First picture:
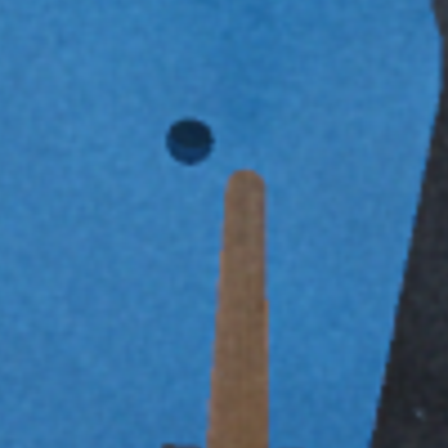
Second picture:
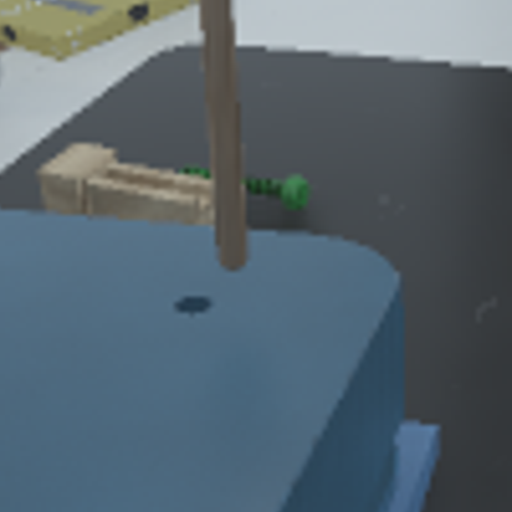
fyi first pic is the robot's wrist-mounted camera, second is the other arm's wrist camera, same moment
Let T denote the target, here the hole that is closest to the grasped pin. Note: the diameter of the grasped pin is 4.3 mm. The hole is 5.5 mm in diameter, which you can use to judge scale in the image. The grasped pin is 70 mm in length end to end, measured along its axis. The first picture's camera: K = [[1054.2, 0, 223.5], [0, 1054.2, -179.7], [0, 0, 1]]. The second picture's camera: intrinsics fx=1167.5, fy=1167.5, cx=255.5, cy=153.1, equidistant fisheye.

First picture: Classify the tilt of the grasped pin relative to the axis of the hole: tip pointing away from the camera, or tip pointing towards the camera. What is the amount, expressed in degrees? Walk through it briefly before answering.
If it were straight, the grasped pin would be seen about 25° from end-on
It's seen about 25° from end-on
Its back end leans 25 - 25 = 0°
Final answer: 0°
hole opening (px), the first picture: [189, 141]
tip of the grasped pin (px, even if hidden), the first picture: [246, 181]
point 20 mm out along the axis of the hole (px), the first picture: [175, 229]
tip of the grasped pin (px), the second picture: [233, 269]
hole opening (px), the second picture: [193, 304]
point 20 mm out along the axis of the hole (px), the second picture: [182, 170]
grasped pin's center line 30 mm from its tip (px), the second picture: [219, 54]
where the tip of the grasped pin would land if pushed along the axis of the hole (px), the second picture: [236, 311]
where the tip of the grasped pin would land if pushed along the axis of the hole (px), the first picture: [246, 156]
